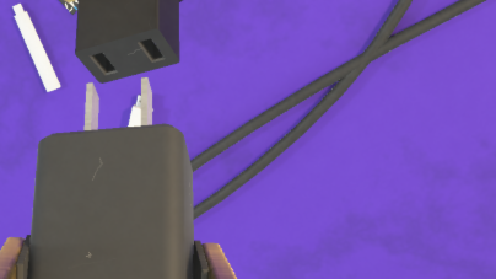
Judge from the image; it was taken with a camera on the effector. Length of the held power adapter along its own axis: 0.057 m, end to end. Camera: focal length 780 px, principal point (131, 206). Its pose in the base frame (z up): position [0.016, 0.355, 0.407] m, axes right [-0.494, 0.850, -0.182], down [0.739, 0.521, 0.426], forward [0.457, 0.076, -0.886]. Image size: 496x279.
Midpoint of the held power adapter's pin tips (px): (119, 87)
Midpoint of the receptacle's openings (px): (127, 57)
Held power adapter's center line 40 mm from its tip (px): (114, 245)
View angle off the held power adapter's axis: 55°
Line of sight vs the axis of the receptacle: 53°
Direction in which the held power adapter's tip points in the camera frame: [0.02, -0.90, 0.45]
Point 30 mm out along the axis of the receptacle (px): (124, 167)
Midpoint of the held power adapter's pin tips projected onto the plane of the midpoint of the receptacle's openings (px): (120, 52)
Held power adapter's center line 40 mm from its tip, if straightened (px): (114, 245)
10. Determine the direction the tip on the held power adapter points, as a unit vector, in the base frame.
[-0.47, -0.42, -0.78]
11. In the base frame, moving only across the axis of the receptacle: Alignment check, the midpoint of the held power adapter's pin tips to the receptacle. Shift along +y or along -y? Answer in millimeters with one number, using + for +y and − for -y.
1.9
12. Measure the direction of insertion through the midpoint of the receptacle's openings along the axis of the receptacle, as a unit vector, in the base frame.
[-0.47, -0.42, -0.78]
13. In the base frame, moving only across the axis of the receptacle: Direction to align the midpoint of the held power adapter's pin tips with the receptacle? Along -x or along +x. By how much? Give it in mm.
+x, 0.6 mm
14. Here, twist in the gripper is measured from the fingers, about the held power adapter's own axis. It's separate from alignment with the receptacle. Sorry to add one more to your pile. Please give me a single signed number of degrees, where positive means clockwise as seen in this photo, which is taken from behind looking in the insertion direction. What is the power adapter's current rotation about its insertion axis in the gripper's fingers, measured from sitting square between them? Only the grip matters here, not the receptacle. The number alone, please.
-13
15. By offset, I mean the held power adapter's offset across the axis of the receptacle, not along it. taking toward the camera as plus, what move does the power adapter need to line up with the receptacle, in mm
-1.9 mm
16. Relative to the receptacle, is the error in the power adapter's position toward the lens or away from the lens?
Toward the lens
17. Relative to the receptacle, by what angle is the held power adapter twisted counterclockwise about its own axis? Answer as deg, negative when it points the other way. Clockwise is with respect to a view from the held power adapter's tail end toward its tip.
-15
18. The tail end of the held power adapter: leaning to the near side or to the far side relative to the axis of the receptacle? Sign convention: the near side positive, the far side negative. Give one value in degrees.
0
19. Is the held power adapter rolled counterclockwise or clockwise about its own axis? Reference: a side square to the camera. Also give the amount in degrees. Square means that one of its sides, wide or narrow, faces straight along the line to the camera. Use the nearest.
Counterclockwise, 13°
